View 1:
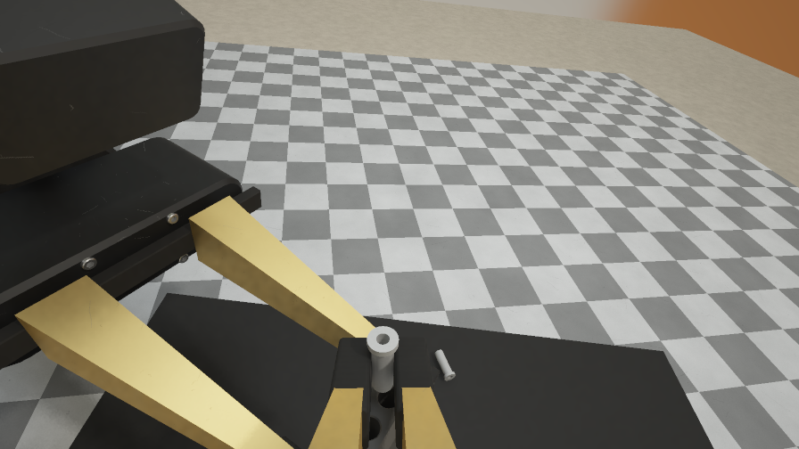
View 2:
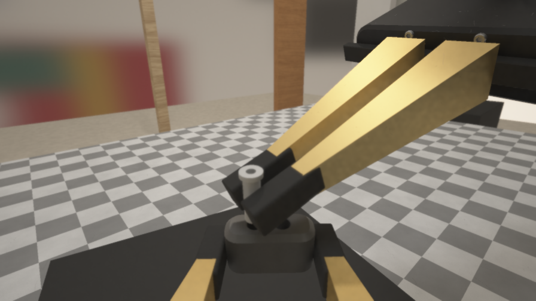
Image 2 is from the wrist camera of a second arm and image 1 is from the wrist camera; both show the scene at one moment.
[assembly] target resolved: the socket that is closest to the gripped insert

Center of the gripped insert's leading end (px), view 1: [382, 382]
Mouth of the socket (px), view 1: [388, 397]
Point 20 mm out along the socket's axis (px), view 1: [389, 360]
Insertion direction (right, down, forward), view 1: [-0.03, 0.80, 0.60]
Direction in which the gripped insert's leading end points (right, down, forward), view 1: [-0.03, 0.80, 0.60]
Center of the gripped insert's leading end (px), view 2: [253, 217]
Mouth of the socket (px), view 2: [255, 223]
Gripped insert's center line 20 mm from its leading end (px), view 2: [251, 176]
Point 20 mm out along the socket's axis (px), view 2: [253, 184]
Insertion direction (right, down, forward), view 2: [0.02, 0.89, 0.45]
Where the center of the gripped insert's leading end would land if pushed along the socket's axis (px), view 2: [253, 227]
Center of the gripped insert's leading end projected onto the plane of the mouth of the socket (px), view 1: [382, 392]

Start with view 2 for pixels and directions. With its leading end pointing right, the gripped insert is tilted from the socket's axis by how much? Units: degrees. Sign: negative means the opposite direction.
0.0

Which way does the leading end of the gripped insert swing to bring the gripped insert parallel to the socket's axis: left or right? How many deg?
0.0°

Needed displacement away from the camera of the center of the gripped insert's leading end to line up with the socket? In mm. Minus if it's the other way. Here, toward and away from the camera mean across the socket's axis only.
2.6

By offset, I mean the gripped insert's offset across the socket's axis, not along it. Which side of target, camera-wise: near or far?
Near.
